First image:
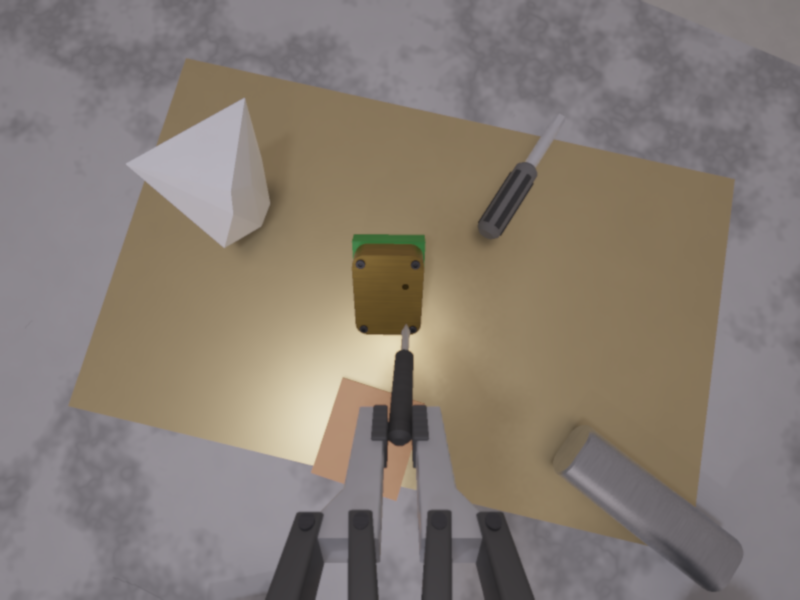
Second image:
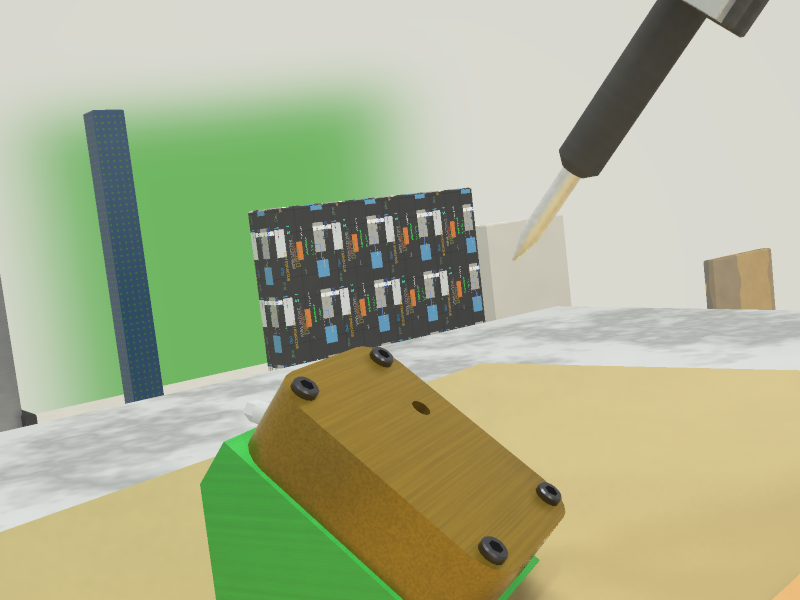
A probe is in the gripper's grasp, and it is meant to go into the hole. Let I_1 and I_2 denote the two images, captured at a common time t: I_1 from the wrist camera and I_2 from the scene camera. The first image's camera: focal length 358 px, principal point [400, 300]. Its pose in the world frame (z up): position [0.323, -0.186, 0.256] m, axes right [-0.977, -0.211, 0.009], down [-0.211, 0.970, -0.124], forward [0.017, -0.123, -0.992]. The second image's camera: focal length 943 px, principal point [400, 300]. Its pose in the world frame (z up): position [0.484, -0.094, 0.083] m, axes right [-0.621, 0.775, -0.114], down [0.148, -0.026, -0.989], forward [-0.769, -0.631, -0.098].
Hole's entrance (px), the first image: [405, 286]
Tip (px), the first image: [406, 324]
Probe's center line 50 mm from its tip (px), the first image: [401, 400]
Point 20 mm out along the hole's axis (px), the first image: [405, 304]
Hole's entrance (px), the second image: [421, 407]
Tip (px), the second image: [513, 260]
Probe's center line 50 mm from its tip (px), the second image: [658, 43]
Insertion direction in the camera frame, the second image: [-0.48, 0.79, 0.37]
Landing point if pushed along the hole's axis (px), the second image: [418, 405]
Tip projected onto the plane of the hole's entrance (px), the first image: [405, 285]
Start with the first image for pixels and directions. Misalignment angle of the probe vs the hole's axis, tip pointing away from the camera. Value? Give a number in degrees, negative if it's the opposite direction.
-1
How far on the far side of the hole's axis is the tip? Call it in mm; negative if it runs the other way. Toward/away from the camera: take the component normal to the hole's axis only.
-1
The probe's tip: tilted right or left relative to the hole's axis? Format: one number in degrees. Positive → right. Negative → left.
3
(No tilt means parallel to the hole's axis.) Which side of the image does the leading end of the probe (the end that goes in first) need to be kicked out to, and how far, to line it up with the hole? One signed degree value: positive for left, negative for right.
3°
